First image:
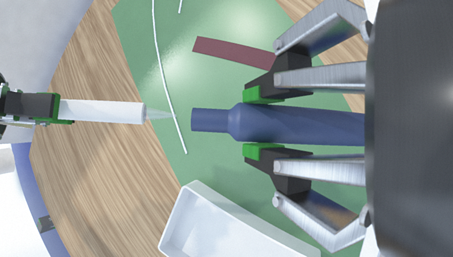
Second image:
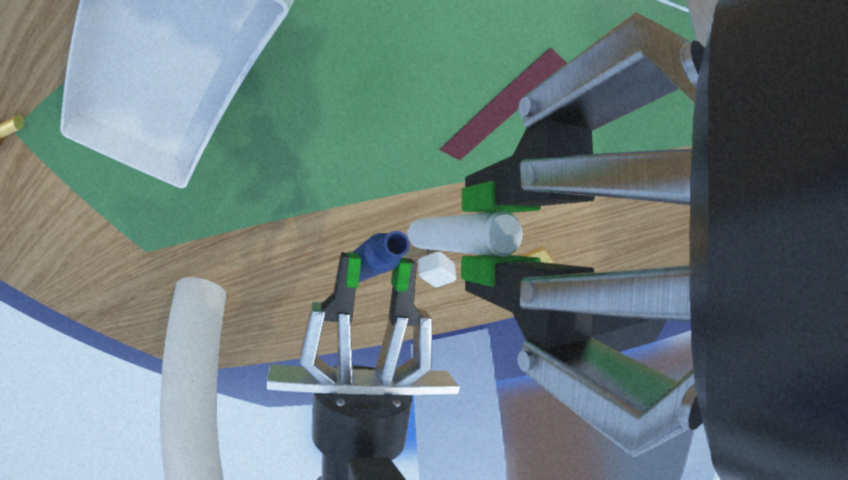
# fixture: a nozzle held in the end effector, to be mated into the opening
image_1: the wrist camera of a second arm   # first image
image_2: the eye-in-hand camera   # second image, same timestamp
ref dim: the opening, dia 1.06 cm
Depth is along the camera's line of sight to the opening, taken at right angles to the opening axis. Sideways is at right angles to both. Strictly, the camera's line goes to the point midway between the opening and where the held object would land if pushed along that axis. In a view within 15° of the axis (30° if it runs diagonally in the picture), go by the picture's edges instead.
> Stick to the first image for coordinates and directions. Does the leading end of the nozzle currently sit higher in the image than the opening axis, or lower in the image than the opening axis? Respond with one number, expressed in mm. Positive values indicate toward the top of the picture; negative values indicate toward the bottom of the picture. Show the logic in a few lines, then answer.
Tip at (176, 115), opening at (192, 119)
Gap along the axis ≈ 10.4 mm
Pushed straight in, it lands at (193, 116)
Its miss has a component of 2.9 px toward the top of the picture
Scale that way ≈ 1.73 px/mm
Offset = 2.9 / 1.73 = 1.7 mm
Answer: +1.7

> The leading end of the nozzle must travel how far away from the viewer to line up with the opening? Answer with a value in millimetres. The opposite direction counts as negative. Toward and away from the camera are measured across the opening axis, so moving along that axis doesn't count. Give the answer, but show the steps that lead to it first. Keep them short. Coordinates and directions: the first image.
The first image: tip at (176, 115), opening at (192, 119)
The second image: tip at (407, 233), opening at (397, 244)
Let g be the gap along the axis, d the offset away from the first image's camera, and s the offset downward in the first image
s ≈ -1.7 mm
In the first image it looks 9.8 mm out along the axis: 0.99 g - 0.14 d = 9.8
In the second image it looks -1.9 mm across the axis (down is positive): -0.81 d - 0.59 s = -1.9
Solving: g = 10.4 mm, d = 3.6 mm
Answer: -3.6

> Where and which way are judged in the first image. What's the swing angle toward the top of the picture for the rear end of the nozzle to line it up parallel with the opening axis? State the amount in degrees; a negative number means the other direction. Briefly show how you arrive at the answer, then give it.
Tip at (176, 115)
50 mm back along its center line: (97, 111)
If it were straight, that would be at (104, 112)
The difference has a component of 1.2 px toward the top of the picture
At about 1.59 px/mm, that's 1.2 / 1.59 = 0.8 mm
Its rear end leans asin(0.8 / 50) = 1° that way, so its tip points toward the bottom of the picture
Answer: -1

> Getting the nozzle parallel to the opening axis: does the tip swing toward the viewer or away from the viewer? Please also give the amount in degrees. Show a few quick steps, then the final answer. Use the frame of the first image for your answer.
Tip at (176, 115)
50 mm back along its center line: (97, 111)
If it were straight, that would be at (104, 112)
The difference has a component of 8.0 px toward the viewer
At about 0.82 px/mm, that's 8.0 / 0.82 = 9.8 mm
Its rear end leans asin(9.8 / 50) = 11° that way, so its tip points away from the viewer
Answer: toward, 11°
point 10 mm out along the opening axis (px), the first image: (175, 118)
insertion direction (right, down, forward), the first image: [1.00, 0.06, 0.02]
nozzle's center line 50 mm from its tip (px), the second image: (451, 233)
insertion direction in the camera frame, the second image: [-0.36, 0.18, 0.92]
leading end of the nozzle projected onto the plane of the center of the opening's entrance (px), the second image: (400, 237)

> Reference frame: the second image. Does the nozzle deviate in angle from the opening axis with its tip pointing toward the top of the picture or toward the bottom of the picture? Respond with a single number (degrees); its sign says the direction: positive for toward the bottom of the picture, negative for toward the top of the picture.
-10

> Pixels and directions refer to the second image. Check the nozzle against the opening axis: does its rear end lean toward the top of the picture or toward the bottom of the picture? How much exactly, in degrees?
down, 10°
